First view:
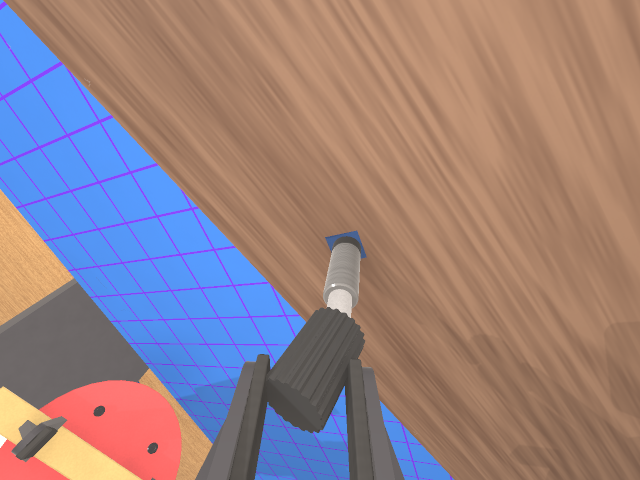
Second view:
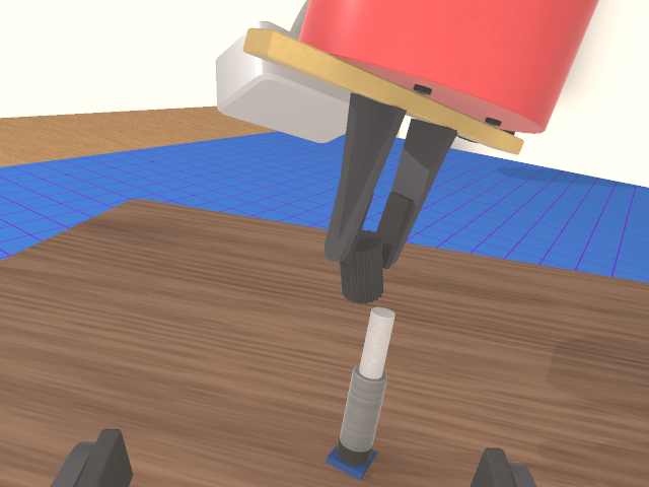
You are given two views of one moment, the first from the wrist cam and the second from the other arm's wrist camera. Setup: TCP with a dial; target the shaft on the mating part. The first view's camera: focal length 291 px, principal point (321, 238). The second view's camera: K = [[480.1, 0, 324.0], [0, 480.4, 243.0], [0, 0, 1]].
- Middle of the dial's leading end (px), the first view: (337, 330)
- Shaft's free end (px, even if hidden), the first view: (333, 353)
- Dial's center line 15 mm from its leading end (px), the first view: (306, 381)
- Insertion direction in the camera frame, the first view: [0.14, -0.48, 0.87]
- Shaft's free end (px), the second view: (383, 312)
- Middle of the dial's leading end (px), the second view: (362, 291)
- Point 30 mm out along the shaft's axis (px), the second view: (401, 226)
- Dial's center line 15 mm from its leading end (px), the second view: (360, 255)
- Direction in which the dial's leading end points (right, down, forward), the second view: [0.08, 0.86, 0.50]
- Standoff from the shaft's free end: 2.6 mm
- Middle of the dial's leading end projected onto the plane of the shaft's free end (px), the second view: (361, 298)
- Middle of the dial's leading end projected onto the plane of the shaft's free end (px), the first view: (338, 322)
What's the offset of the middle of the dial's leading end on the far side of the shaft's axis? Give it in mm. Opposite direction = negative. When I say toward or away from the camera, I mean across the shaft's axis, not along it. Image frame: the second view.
+8.4
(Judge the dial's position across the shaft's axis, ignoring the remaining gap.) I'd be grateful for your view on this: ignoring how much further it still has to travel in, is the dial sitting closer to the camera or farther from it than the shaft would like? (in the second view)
farther
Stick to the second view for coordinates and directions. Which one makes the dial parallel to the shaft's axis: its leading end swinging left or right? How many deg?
11° left
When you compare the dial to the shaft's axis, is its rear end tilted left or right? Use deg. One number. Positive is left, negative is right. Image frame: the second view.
+11
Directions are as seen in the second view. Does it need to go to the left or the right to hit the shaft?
right
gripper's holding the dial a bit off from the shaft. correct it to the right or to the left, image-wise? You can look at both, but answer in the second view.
to the right
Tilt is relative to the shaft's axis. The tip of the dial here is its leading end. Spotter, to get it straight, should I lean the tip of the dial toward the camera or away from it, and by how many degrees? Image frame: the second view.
Toward the camera, 17°
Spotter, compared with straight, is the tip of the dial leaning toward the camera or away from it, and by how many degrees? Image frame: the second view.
Away from the camera, 17°
